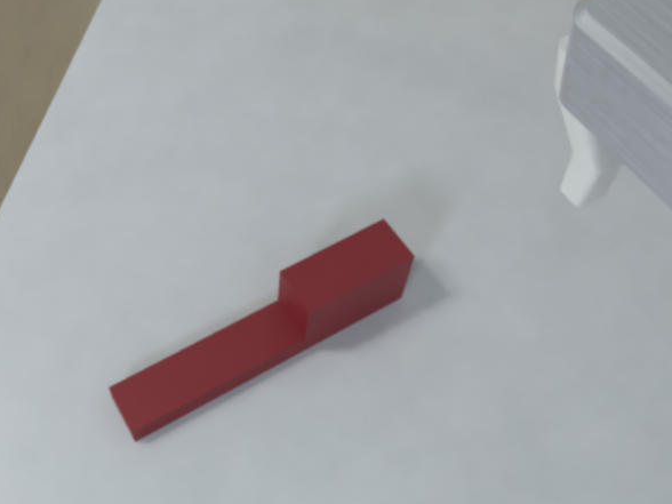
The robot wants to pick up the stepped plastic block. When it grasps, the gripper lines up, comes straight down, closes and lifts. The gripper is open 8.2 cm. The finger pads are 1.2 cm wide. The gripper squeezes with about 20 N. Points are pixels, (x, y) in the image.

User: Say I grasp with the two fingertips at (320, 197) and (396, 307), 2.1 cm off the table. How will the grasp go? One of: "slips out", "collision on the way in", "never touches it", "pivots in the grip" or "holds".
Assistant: holds
